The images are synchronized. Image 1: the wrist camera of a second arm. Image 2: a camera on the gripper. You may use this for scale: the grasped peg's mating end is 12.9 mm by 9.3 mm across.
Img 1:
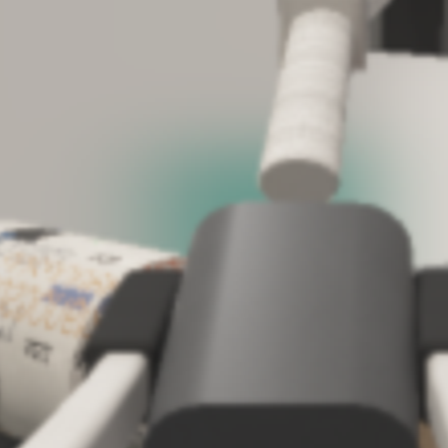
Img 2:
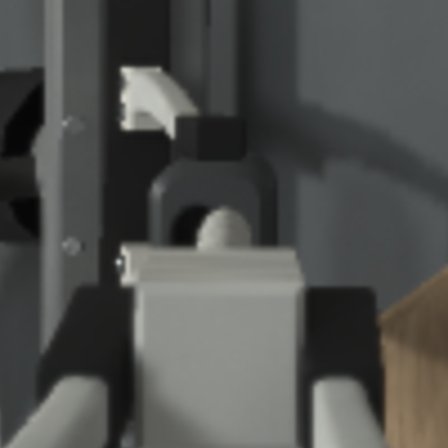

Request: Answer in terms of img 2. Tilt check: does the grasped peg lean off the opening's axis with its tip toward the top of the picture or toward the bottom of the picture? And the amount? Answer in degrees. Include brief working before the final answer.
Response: Tip at (225, 245)
50 mm back along its center line: (222, 296)
If it were straight, that would be at (201, 291)
The difference has a component of 4.8 px toward the bottom of the picture
At about 7.26 px/mm, that's 4.8 / 7.26 = 0.7 mm
Its tail end leans asin(0.7 / 50) = 1° that way, so its tip points toward the top of the picture
=> Up, 1°
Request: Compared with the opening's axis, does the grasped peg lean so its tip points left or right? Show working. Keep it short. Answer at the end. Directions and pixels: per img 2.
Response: Tip at (225, 245)
50 mm back along its center line: (222, 296)
If it were straight, that would be at (201, 291)
The difference has a component of 20.9 px right
At about 7.24 px/mm, that's 20.9 / 7.24 = 2.9 mm
Its tail end leans asin(2.9 / 50) = 3° that way, so its tip points left
=> Left
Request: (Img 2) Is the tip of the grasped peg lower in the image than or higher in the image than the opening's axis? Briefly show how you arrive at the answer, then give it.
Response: Tip at (225, 245), opening at (196, 240)
Gap along the axis ≈ 29.7 mm
Pushed straight in, it lands at (234, 225)
Its miss has a component of 14.8 px toward the top of the picture
Scale that way ≈ 5.15 px/mm
Offset = 14.8 / 5.15 = 2.9 mm
=> Higher
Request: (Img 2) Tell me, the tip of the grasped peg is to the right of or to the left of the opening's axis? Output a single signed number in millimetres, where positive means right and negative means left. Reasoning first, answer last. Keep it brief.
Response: Tip at (225, 245), opening at (196, 240)
Gap along the axis ≈ 29.7 mm
Pushed straight in, it lands at (234, 225)
Its miss has a component of 38.0 px right
Scale that way ≈ 5.13 px/mm
Offset = 38.0 / 5.13 = 7.4 mm
=> 7.4
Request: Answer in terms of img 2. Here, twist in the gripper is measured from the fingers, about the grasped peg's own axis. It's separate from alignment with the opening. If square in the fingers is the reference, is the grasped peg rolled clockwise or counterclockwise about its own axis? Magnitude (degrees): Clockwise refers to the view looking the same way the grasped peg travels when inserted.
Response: 0°
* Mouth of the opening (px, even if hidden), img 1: (305, 253)
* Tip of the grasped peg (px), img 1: (298, 183)
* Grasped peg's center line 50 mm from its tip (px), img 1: (317, 60)
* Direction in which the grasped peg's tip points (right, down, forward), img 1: [-0.01, 0.37, -0.93]
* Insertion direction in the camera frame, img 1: [0.00, 0.43, -0.90]
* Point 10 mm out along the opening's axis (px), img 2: (192, 247)
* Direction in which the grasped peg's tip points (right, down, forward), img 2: [-0.04, 0.00, 1.00]
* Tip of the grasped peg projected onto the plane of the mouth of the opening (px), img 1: (285, 298)
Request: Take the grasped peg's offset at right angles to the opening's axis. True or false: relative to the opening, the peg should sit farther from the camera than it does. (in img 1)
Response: False
